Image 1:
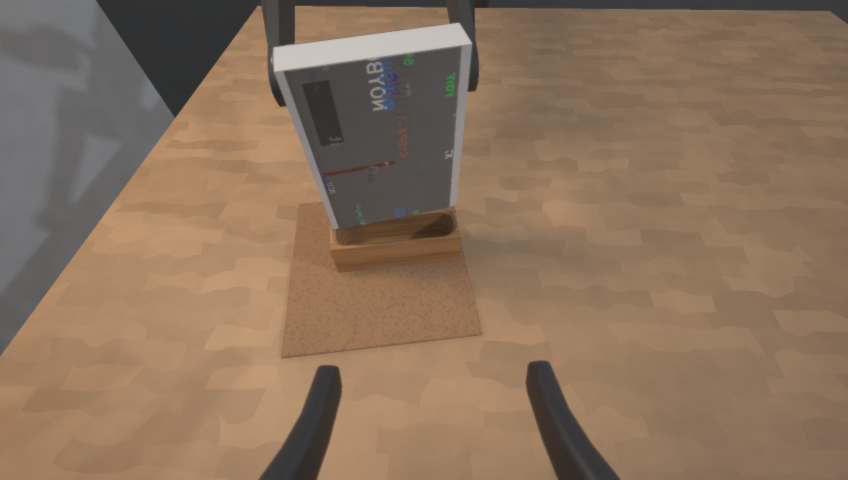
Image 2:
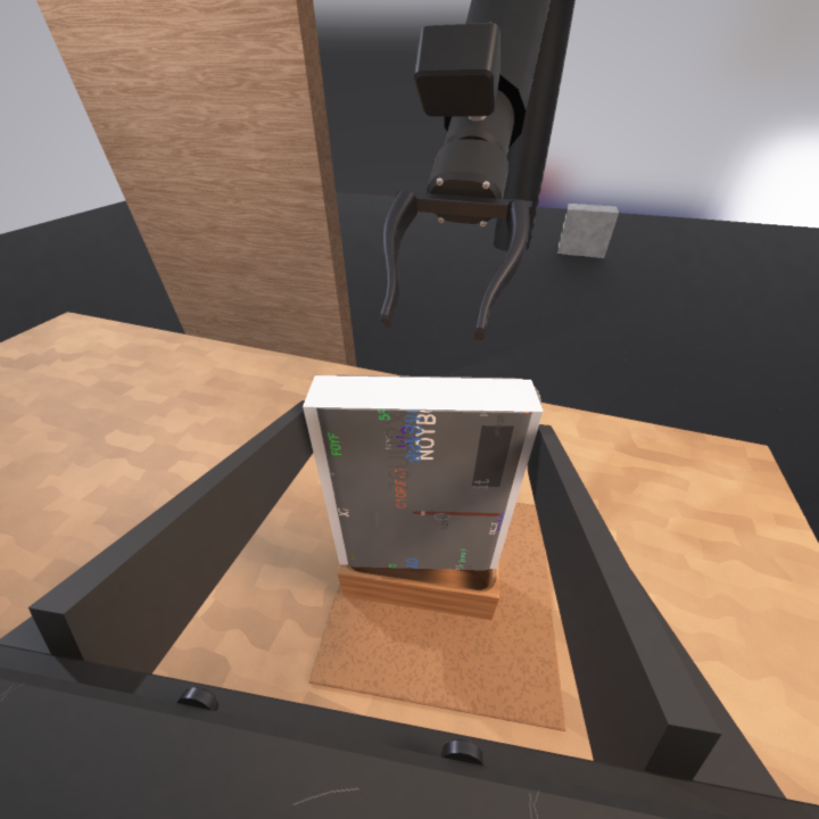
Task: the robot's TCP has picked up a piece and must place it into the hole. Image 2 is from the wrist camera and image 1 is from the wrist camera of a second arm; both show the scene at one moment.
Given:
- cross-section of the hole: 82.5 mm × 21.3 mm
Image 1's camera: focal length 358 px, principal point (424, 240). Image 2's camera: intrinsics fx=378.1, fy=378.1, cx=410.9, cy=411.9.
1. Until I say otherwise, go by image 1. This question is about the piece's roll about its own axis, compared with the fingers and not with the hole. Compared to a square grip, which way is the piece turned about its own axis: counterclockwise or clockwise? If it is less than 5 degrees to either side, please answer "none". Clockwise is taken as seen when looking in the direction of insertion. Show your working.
Across its lower end, its midline runs from (330, 218) to (452, 194)
Square in the fingers, that would run from (330, 212) to (453, 200)
So it's rolled about 7° counterclockwise
So: Counterclockwise
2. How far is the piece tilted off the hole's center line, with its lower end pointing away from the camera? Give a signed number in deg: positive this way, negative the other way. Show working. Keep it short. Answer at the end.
Lower end at (392, 206)
50 mm back along its center line: (384, 147)
If it were straight, that would be at (385, 146)
The difference has a component of 1.5 px towards the camera
At about 1.21 px/mm, that's 1.5 / 1.21 = 1.2 mm
Its top leans asin(1.2 / 50) = 1° that way, so its lower end points away from the camera
So: 1
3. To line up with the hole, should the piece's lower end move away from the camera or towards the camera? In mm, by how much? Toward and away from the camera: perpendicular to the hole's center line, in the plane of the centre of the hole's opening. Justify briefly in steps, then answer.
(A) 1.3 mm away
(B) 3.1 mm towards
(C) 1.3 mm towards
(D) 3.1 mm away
Image 1: lower end at (392, 206), hole at (394, 226)
Image 2: lower end at (419, 550), hole at (419, 561)
Let g be the gap along the axis, d the offset away from image 1's camera, and s the offset to the right in image 1
s ≈ 0.2 mm
In image 1 it looks 13.4 mm out along the axis: 0.62 g + 0.79 d = 13.4
In image 2 it looks 5.4 mm out along the axis: 0.46 g - 0.89 d + 0.07 s = 5.4
Solving: g = 17.7 mm, d = 3.1 mm
So: B
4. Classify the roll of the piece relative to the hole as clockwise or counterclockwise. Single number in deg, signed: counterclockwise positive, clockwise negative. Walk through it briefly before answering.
Across its lower end, its midline runs from (330, 218) to (452, 194)
Matched to the hole, that would run from (330, 212) to (453, 200)
So it's rolled about 7° counterclockwise
So: 7
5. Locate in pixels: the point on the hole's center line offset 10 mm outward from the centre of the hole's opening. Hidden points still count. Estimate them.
(393, 217)
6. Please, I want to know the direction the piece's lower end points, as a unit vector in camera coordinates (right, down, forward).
[0.01, 0.56, 0.83]
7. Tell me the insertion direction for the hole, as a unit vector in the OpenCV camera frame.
[0.01, 0.58, 0.81]
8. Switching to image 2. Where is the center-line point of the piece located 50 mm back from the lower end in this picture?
(420, 490)
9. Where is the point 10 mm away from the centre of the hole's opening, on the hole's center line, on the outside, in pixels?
(419, 552)
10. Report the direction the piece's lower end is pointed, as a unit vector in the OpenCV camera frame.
[0.00, 0.77, 0.64]
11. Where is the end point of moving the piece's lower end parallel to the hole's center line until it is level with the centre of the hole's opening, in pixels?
(418, 566)
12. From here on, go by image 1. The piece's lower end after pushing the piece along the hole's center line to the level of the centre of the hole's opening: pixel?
(394, 223)
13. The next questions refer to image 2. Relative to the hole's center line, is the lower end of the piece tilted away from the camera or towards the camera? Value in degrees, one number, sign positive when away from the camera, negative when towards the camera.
-1
